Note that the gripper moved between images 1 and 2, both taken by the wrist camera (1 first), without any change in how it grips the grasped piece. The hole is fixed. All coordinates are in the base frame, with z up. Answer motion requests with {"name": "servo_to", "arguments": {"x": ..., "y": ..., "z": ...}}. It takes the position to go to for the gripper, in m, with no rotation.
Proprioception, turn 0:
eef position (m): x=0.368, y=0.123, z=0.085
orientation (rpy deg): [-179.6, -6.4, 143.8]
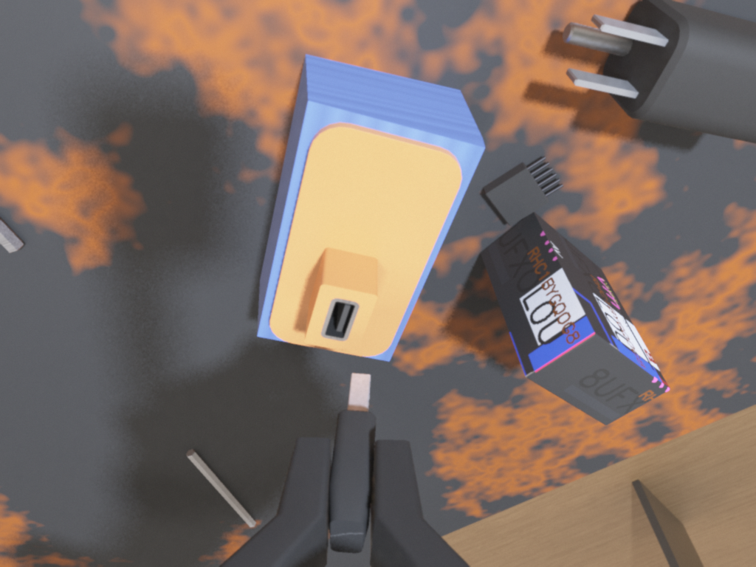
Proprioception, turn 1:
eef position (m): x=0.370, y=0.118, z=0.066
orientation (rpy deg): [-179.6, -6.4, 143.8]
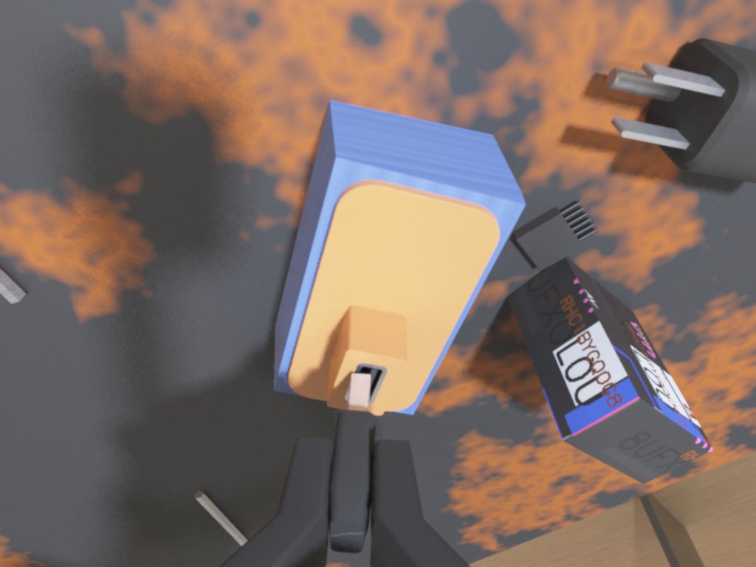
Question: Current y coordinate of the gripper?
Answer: 0.118
